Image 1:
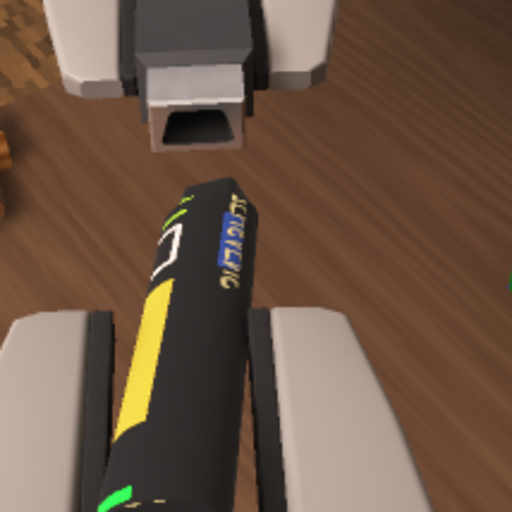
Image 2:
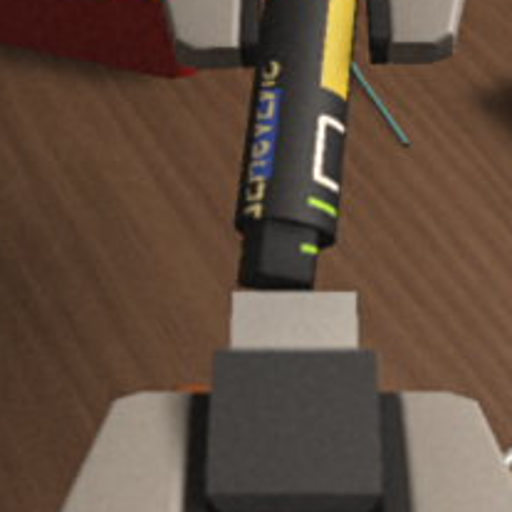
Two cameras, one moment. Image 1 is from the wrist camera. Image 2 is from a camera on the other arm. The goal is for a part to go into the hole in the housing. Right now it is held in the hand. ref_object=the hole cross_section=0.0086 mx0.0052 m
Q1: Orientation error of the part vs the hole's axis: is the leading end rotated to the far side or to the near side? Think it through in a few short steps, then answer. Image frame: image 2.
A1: Leading end at (279, 285)
30 mm back along its center line: (305, 51)
If it were straight, that would be at (281, 97)
The difference has a component of 53.1 px to the near side
At about 6.38 px/mm, that's 53.1 / 6.38 = 8.3 mm
Its rear end leans asin(8.3 / 30) = 16° that way, so its leading end points to the far side
So: Far side
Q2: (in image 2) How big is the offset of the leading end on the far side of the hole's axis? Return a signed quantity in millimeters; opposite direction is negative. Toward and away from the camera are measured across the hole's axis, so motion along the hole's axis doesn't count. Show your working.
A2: Image 2: leading end at (279, 285), hole at (294, 315)
Image 1: leading end at (214, 198), hole at (197, 127)
Let g be the gap along the axis, d the offset away from image 2's camera, and s the offset to the right in image 2
s ≈ -1.5 mm
In image 2 it looks 3.1 mm out along the axis: 0.79 g - 0.62 d - 0.01 s = 3.1
In image 1 it looks 8.6 mm out along the axis: 0.64 g + 0.77 d + 0.02 s = 8.6
Solving: g = 7.7 mm, d = 4.8 mm
So: 4.8
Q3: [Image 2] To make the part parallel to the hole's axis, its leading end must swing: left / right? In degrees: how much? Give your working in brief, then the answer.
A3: Leading end at (279, 285)
30 mm back along its center line: (305, 51)
If it were straight, that would be at (281, 97)
The difference has a component of 23.8 px right
At about 8.47 px/mm, that's 23.8 / 8.47 = 2.8 mm
Its rear end leans asin(2.8 / 30) = 5° that way, so its leading end points left
So: 5° right
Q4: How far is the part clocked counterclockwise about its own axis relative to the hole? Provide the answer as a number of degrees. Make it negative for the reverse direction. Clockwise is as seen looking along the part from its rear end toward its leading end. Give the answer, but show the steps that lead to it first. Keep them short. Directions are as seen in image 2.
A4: Across its leading end, its midline runs from (240, 278) to (317, 293)
Matched to the hole, that would run from (239, 282) to (318, 289)
So it's rolled about 16° counterclockwise
So: 16
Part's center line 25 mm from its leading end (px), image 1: (196, 314)
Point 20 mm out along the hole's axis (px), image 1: (202, 245)
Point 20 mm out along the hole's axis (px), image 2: (294, 170)
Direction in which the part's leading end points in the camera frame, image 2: [-0.10, 0.96, -0.25]
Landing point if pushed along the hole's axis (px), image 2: (278, 344)
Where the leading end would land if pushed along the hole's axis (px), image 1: (211, 156)
